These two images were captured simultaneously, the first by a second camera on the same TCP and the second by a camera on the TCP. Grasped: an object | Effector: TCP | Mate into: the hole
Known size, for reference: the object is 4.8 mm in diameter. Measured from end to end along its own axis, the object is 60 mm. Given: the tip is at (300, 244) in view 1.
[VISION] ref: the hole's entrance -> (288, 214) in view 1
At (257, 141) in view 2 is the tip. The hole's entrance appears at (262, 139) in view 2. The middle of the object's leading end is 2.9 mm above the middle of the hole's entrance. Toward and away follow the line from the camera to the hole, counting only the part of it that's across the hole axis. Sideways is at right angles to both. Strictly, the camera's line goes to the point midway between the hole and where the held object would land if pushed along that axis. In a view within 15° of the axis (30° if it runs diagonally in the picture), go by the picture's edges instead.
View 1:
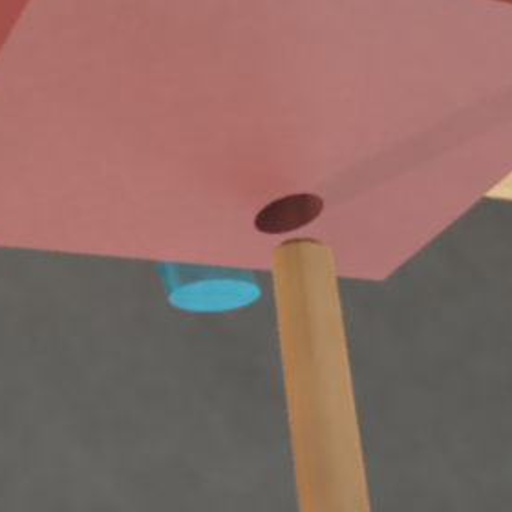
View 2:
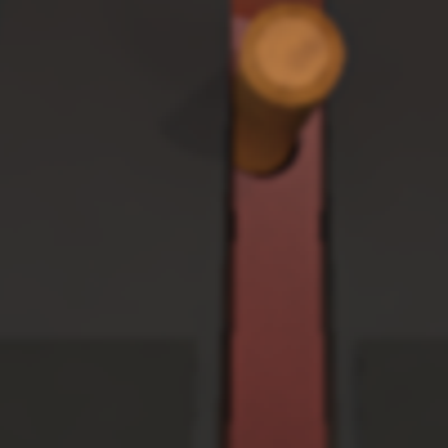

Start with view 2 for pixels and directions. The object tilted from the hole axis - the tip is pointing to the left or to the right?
left
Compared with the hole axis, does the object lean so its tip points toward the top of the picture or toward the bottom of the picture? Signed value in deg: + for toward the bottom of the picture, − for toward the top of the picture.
11.6
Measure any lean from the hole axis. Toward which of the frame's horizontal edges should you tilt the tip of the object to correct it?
Toward the top edge
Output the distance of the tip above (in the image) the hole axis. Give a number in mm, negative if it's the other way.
0
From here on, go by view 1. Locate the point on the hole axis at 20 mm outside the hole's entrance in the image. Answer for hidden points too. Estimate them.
(389, 443)
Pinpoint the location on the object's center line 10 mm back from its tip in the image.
(315, 365)
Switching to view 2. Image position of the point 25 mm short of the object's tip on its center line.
(268, 113)
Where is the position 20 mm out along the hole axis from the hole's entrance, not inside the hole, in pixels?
(216, 178)
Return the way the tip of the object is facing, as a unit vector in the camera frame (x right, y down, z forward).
[-0.04, 0.10, 0.99]
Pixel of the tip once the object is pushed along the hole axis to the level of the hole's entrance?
(263, 136)
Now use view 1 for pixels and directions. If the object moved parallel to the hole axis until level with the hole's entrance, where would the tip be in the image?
(287, 215)
